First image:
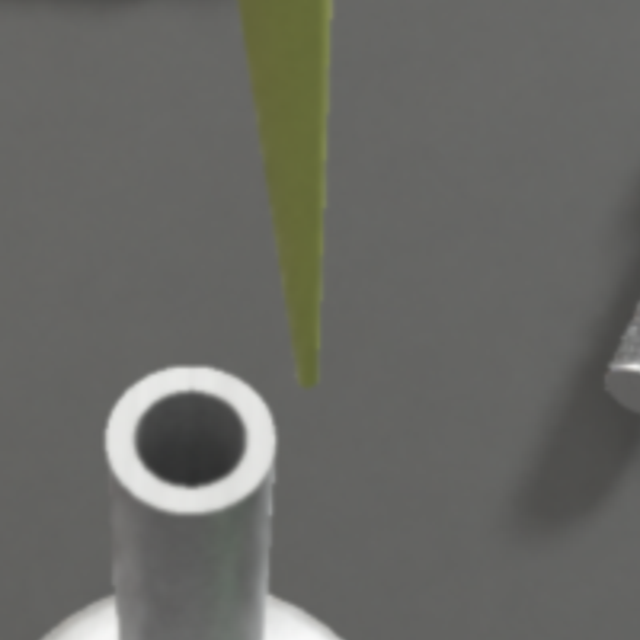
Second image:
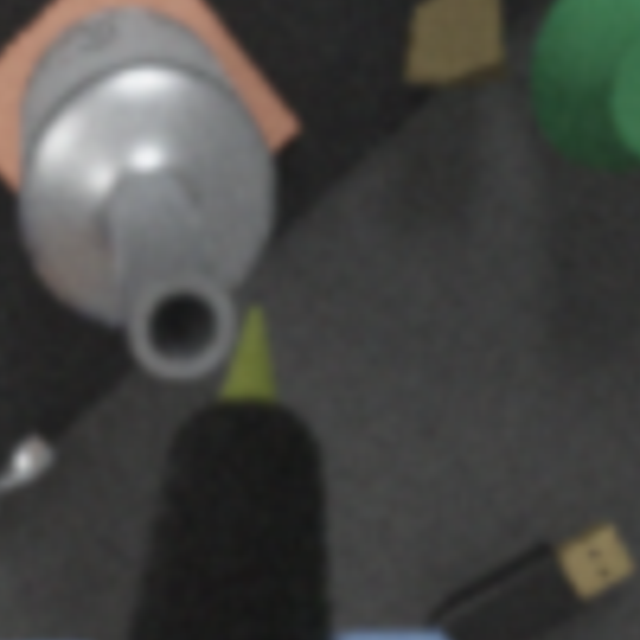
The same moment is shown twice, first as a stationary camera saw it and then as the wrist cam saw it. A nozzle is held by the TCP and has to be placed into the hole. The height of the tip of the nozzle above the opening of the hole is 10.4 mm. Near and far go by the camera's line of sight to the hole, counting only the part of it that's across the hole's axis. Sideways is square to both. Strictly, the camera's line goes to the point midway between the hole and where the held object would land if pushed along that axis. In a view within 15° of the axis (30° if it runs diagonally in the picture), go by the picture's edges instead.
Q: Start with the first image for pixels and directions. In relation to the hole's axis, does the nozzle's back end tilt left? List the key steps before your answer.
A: Tip at [307, 380]
30 mm back along its center line: [288, 68]
If it were straight, that would be at [325, 120]
The difference has a component of 37.7 px left
At about 16.43 px/mm, that's 37.7 / 16.43 = 2.3 mm
Its back end leans asin(2.3 / 30) = 4° that way, so its tip points right
=> yes
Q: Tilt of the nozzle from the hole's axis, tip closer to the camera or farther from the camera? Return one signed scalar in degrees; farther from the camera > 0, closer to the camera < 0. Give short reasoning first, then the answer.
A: If it were straight, the nozzle would be seen about 32° from end-on
It's seen about 40° from end-on
Its back end leans 40 - 32 = 8° farther from the camera, so its tip points closer to the camera
=> -8
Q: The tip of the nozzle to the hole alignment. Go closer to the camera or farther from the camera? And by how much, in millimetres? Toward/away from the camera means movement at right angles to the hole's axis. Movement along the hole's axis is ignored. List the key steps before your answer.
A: The first image: tip at [307, 380], hole at [190, 438]
The second image: tip at [255, 314], hole at [182, 327]
Let g be the gap along the axis, d the offset away from the first image's camera, and s the offset to the right in the first image
s ≈ 8.2 mm
In the first image it looks 4.1 mm out along the axis: 0.51 g + 0.86 d - 0.03 s = 4.1
In the second image it looks 1.1 mm out along the axis: 0.32 g - 0.87 d - 0.38 s = 1.1
Solving: g = 10.3 mm, d = -1.1 mm
=> 1.1 mm farther
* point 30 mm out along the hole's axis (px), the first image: [190, 201]
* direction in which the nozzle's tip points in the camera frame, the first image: [0.08, 0.61, 0.79]
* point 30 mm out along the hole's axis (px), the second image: [208, 421]
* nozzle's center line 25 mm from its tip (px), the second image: [250, 380]
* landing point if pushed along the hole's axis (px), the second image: [243, 286]
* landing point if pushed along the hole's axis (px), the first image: [302, 455]
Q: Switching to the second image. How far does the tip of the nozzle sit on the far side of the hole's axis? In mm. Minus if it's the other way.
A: -1.8
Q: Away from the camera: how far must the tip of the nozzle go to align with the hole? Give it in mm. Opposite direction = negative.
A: 1.8
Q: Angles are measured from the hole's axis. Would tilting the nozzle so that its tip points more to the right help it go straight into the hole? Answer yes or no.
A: no
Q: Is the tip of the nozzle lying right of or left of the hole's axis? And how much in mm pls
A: 8.1 mm right
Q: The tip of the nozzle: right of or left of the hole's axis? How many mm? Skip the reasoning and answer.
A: 8.1 mm right
